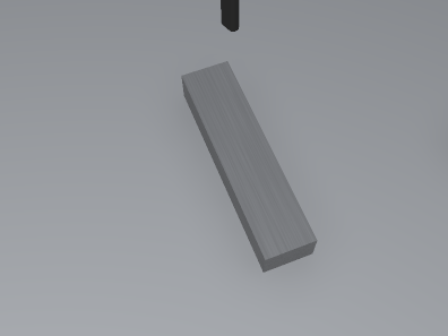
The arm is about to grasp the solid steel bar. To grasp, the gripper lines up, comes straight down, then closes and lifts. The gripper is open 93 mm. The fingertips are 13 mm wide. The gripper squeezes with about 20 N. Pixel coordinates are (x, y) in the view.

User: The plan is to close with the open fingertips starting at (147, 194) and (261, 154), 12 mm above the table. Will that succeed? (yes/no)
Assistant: no
